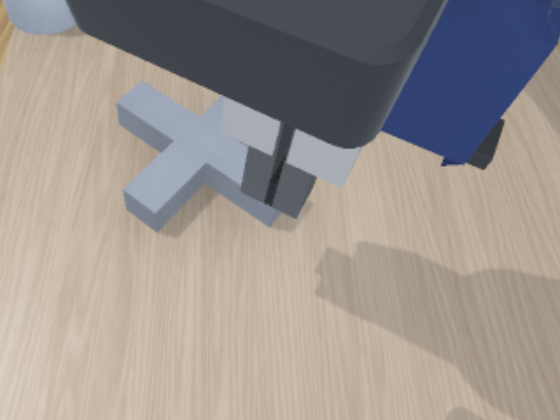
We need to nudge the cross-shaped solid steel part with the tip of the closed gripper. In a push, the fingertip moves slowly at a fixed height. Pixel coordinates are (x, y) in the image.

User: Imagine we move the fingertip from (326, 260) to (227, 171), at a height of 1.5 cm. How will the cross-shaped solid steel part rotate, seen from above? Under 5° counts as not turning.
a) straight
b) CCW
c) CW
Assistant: a
